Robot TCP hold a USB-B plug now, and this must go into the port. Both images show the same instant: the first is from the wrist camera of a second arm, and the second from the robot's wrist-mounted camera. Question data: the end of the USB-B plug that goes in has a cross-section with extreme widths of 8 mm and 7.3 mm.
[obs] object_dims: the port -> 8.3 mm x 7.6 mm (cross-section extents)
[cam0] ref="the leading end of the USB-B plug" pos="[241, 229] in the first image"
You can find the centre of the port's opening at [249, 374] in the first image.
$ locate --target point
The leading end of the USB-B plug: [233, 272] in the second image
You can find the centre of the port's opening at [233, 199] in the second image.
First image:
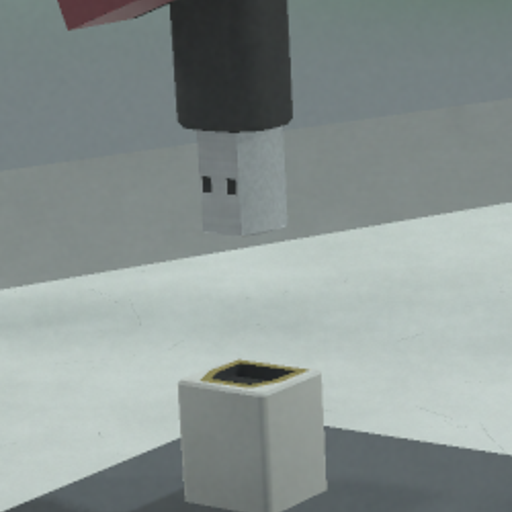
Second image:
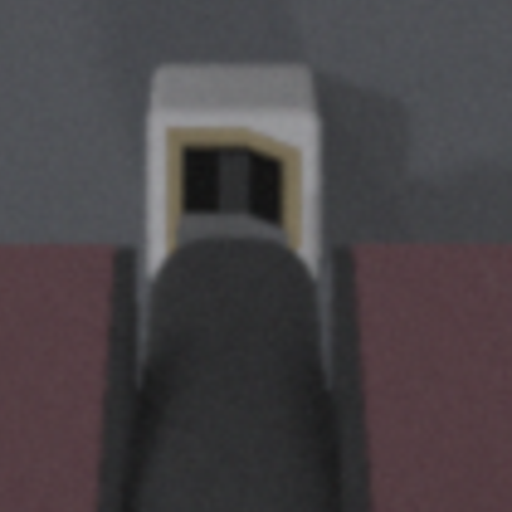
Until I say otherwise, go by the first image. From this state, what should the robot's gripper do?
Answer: It's lined up and straight, so push it straight in.
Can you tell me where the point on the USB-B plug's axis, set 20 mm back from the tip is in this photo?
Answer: [231, 52]
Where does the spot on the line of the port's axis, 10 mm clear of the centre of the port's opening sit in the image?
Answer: [245, 291]
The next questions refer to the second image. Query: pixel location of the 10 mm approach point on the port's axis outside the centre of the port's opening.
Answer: [233, 239]
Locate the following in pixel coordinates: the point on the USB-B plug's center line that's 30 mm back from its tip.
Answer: [233, 446]
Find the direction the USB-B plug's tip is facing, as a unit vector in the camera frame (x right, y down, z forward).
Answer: [0.00, -0.19, 0.98]
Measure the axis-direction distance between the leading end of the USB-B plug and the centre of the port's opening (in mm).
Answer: 17 mm
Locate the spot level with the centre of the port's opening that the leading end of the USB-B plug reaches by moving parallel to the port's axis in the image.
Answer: [233, 199]
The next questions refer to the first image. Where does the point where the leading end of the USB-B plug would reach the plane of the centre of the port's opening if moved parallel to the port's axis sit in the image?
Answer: [249, 374]
